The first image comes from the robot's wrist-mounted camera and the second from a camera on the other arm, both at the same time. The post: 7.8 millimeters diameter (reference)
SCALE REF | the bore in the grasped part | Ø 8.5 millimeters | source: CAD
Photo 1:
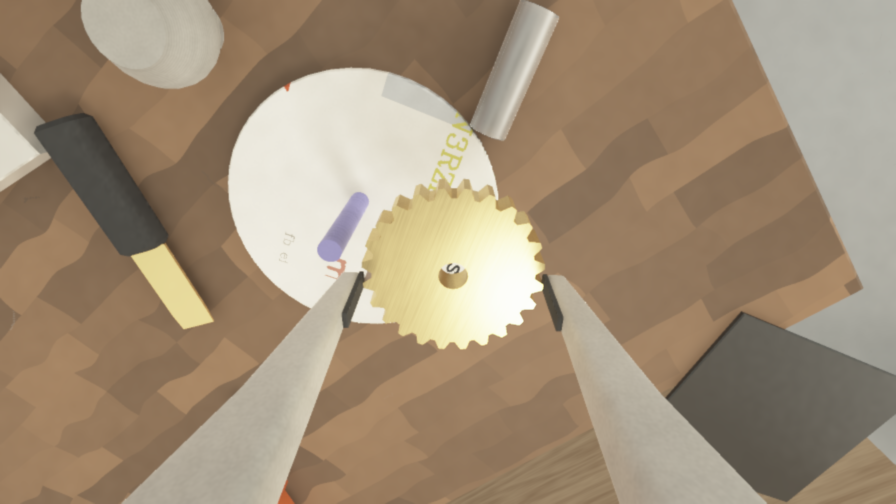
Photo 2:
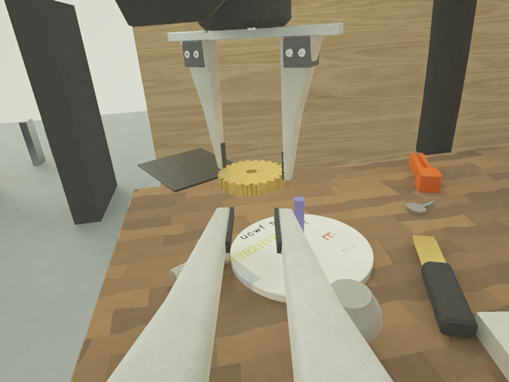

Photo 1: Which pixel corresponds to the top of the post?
[329, 251]
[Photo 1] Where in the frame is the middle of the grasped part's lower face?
[453, 261]
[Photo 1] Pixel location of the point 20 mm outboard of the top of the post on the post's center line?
[309, 283]
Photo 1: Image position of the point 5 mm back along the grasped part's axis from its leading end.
[453, 269]
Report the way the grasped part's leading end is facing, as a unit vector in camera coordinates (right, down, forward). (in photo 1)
[0.00, -0.44, 0.90]
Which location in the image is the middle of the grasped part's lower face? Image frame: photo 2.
[252, 182]
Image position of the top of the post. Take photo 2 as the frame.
[299, 198]
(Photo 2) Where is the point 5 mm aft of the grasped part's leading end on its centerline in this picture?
[251, 176]
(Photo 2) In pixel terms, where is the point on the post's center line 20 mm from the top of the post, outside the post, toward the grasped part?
[299, 173]
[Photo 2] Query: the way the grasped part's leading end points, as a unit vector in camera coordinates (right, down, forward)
[0.06, 0.91, 0.42]
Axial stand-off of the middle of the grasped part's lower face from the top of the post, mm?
6.6 mm
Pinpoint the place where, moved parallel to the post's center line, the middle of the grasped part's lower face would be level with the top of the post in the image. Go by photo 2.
[252, 190]
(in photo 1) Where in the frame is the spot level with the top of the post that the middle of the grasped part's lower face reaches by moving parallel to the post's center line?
[453, 251]
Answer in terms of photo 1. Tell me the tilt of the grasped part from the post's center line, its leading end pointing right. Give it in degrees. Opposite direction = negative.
0
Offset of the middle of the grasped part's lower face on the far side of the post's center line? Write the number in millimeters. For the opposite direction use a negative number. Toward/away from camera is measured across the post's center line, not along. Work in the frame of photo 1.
-12.7
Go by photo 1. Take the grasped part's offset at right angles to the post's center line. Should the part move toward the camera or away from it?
away
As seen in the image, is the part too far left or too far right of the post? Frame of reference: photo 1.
Too far right
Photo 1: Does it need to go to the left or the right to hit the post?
left
